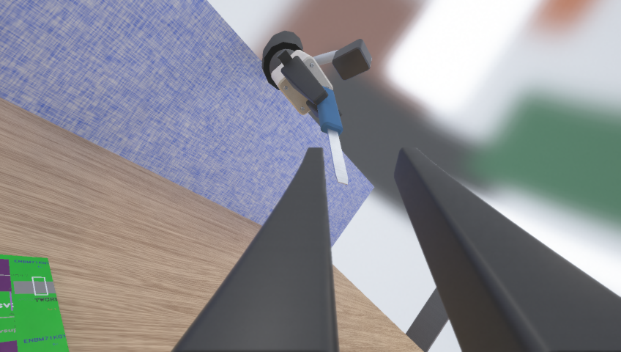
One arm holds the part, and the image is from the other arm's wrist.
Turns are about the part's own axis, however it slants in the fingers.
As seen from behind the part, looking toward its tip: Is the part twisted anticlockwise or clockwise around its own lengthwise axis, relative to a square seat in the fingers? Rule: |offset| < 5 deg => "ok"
clockwise
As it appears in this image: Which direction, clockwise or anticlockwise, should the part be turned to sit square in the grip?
clockwise
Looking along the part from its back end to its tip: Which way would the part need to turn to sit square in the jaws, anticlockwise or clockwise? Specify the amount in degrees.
anticlockwise, 30 deg
